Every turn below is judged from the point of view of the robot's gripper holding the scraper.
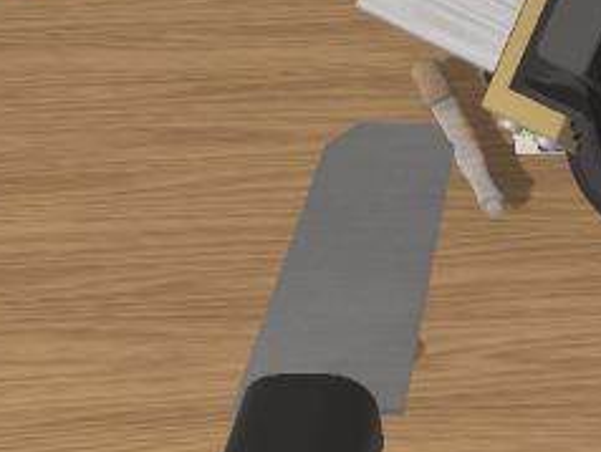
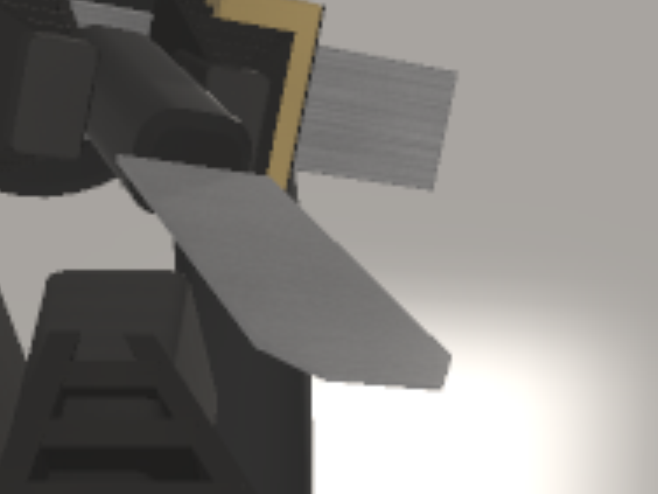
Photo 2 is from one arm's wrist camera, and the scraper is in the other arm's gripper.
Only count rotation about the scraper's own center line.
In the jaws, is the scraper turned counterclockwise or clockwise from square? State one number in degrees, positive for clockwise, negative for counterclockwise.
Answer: 0.0
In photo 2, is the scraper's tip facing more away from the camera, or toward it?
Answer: toward
